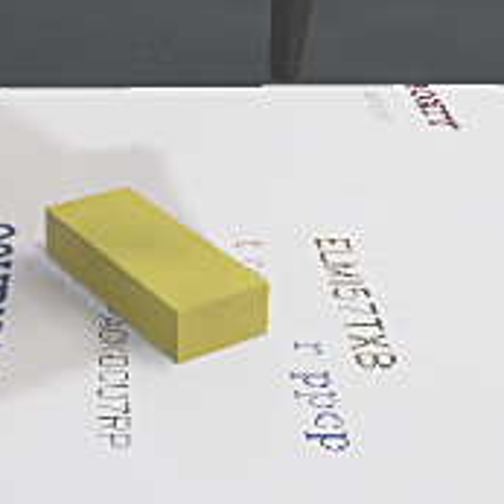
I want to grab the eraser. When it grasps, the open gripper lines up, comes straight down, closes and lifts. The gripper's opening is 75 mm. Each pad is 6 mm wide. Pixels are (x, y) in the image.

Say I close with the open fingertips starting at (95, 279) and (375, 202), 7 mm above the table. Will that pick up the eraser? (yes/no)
yes
